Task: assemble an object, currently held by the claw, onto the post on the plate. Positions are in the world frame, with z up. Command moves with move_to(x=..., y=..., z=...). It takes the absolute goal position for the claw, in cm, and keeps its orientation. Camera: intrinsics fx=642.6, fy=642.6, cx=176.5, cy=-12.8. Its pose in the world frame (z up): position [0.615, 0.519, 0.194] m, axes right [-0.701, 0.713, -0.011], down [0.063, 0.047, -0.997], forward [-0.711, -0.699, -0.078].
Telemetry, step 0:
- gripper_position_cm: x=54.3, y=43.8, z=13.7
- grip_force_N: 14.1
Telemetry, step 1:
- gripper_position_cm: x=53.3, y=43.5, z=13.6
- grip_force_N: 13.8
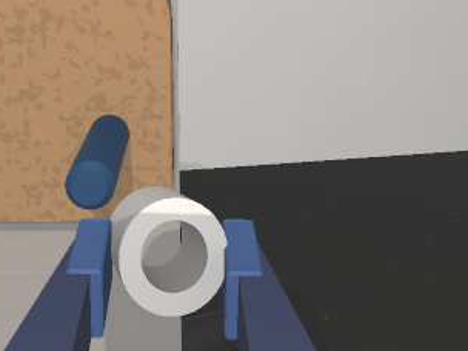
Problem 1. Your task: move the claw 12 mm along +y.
move_to(x=53.3, y=44.7, z=13.6)
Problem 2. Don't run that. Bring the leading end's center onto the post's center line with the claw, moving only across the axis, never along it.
move_to(x=54.3, y=42.5, z=14.2)
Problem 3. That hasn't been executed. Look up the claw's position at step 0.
x=54.3, y=43.8, z=13.7
